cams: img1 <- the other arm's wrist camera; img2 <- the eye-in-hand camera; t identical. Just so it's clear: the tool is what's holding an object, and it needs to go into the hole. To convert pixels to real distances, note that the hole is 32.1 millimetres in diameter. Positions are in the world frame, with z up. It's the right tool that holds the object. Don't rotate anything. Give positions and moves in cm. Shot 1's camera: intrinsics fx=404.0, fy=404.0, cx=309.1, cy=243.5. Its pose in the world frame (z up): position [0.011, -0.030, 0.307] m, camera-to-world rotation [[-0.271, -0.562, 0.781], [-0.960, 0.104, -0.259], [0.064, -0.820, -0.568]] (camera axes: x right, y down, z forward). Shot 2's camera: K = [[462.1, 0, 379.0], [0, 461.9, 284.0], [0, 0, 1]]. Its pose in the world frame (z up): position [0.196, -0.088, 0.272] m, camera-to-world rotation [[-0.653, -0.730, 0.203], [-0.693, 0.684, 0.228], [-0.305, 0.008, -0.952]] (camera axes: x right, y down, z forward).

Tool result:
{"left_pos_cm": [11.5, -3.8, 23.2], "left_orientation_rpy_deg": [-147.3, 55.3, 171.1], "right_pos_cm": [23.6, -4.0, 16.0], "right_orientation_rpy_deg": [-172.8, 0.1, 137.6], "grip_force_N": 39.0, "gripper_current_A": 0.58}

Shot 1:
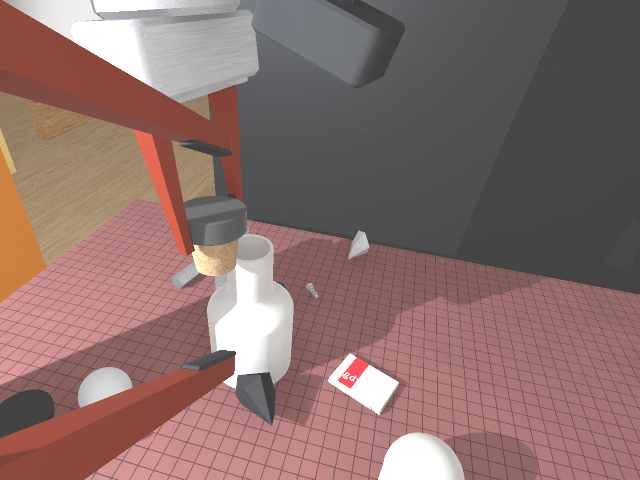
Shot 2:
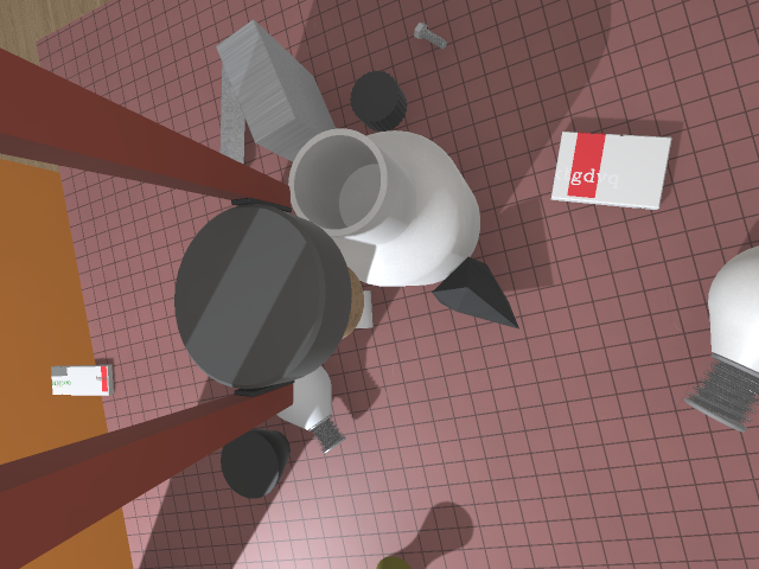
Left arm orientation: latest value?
[-147.3, 55.3, 171.1]
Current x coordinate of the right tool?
23.6
